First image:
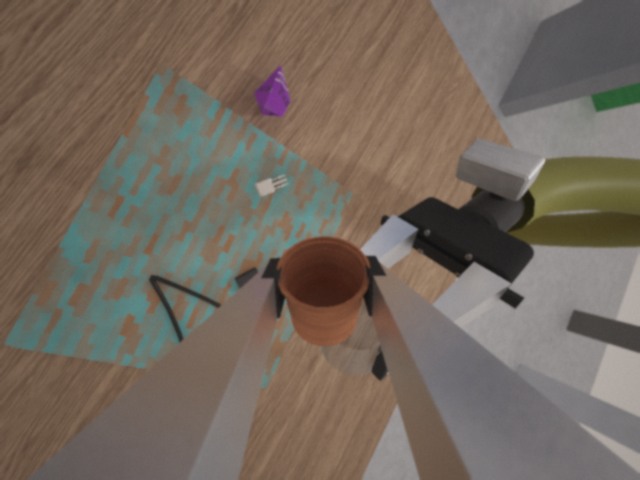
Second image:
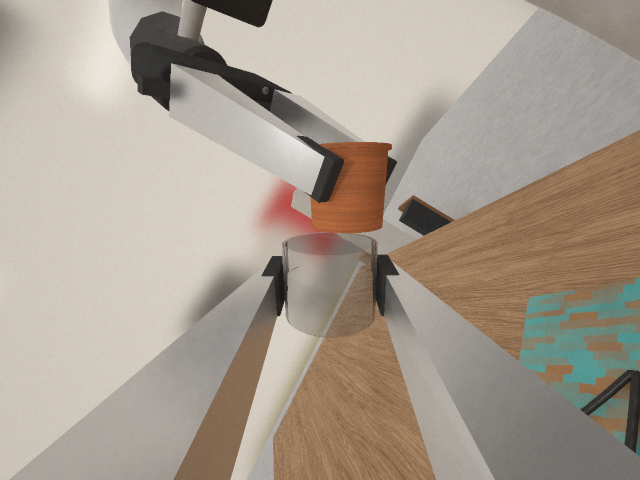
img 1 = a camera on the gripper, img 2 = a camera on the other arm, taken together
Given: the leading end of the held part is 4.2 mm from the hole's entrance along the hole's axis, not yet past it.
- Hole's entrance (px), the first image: (357, 311)
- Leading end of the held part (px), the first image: (324, 314)
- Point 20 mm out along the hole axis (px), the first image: (360, 290)
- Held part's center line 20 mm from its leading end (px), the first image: (323, 292)
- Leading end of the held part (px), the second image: (346, 225)
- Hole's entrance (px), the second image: (329, 242)
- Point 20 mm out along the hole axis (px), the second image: (328, 197)
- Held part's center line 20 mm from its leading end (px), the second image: (347, 185)
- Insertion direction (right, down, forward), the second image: [0.02, 0.97, 0.24]
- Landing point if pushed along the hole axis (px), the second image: (346, 233)
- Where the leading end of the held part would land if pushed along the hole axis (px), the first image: (324, 318)

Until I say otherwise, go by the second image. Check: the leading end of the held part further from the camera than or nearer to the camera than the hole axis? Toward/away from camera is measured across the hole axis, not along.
Further

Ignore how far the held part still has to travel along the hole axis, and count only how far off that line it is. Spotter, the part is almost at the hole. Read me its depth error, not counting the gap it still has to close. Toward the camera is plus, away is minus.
-16.3 mm

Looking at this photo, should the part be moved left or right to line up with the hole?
It should be moved left.

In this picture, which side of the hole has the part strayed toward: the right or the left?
It has strayed toward the right.
